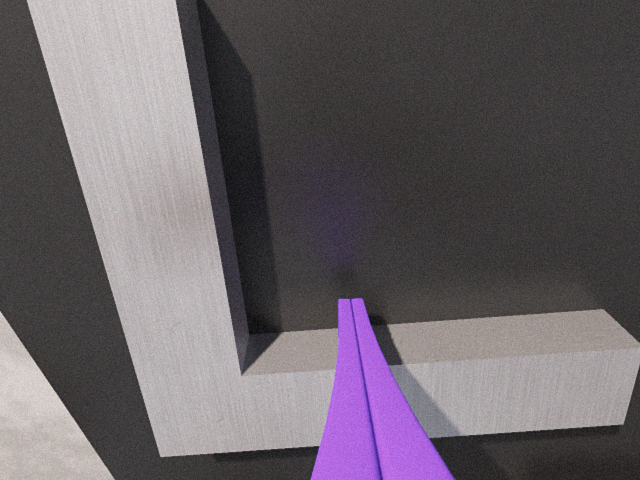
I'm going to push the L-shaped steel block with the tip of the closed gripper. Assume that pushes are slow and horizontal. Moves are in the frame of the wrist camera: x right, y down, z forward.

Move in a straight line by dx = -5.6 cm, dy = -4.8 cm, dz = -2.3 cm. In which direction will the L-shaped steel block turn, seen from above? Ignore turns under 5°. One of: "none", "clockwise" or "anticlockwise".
anticlockwise

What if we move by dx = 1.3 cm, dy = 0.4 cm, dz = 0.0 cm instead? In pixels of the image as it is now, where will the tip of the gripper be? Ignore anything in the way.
(402, 326)
